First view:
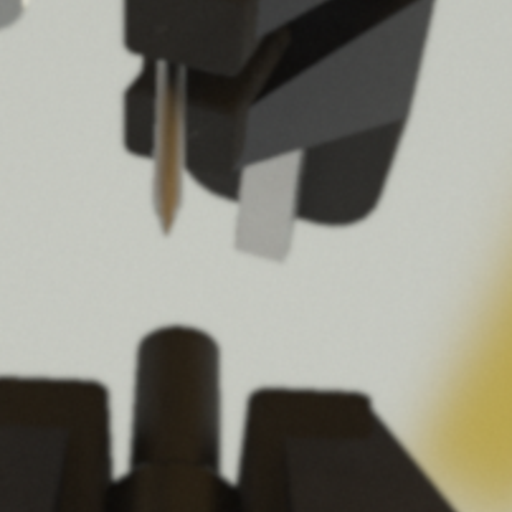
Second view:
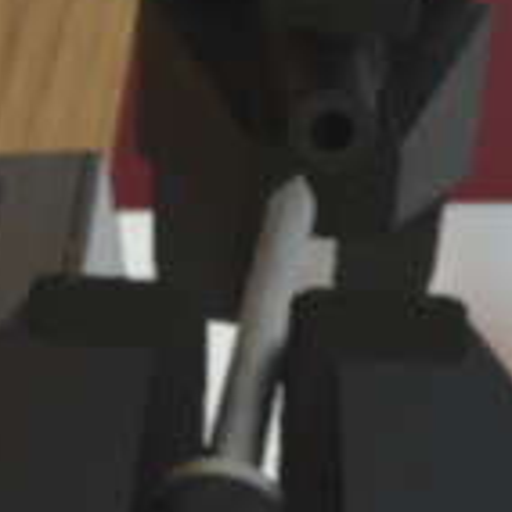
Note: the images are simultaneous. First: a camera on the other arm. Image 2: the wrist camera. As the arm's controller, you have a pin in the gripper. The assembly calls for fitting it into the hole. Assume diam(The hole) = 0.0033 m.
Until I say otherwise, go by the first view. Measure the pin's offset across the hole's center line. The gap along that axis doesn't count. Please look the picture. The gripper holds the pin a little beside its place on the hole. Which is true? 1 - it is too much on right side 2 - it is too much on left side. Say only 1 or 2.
2
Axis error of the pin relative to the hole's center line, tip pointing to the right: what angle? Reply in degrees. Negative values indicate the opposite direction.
1
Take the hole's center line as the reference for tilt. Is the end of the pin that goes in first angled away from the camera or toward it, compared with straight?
away
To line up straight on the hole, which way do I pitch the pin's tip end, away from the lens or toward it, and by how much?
Toward the lens, 6°
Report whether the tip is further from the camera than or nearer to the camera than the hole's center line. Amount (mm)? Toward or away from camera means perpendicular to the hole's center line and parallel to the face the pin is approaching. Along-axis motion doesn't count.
2.7 mm nearer
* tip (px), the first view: (166, 235)
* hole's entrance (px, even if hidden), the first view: (178, 353)
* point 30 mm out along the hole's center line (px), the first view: (187, 137)
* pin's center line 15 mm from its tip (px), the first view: (169, 124)
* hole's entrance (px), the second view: (332, 130)
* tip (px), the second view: (298, 178)
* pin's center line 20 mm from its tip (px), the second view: (262, 335)
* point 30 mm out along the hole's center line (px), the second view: (346, 356)
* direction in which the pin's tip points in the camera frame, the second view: [0.10, -0.50, 0.86]
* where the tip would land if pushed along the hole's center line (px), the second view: (298, 111)
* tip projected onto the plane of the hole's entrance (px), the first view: (161, 330)
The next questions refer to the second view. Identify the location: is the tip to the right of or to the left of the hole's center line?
left
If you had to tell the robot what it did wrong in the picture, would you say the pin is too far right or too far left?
I'd say it's too far left.
